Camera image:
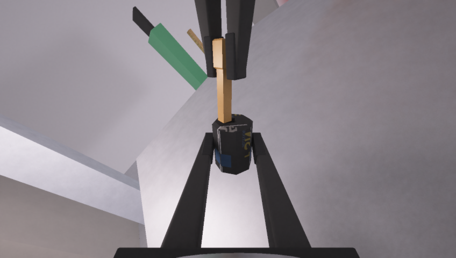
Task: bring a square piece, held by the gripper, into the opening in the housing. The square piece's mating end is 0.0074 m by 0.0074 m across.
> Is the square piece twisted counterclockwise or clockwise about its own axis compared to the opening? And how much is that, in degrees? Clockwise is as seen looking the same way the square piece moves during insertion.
Unclear from this view: probably between 21° counterclockwise and 70° counterclockwise. A closer look or another angle would help.

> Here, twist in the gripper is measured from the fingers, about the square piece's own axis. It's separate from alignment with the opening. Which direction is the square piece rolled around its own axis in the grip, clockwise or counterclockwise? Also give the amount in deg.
Can't tell exactly from this view: probably between 23° clockwise and 26° counterclockwise. A closer look or another angle would help.

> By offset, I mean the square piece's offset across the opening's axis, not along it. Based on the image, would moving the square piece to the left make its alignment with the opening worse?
Yes

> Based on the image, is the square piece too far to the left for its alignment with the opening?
Yes

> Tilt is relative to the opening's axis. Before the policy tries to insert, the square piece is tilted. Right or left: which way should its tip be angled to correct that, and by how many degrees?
Right, 2 degrees

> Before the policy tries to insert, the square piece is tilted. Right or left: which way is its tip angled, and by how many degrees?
Left, 2 degrees
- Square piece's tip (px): (224, 120)
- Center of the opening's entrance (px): (230, 120)
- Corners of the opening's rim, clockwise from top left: (224, 118), (234, 118), (236, 122), (225, 123)
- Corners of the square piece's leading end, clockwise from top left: (218, 120), (225, 117), (231, 120), (223, 123)
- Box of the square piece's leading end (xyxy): [218, 117, 231, 123]
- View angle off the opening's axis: 66°
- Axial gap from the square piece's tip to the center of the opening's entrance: 2 mm
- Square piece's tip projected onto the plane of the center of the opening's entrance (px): (224, 122)
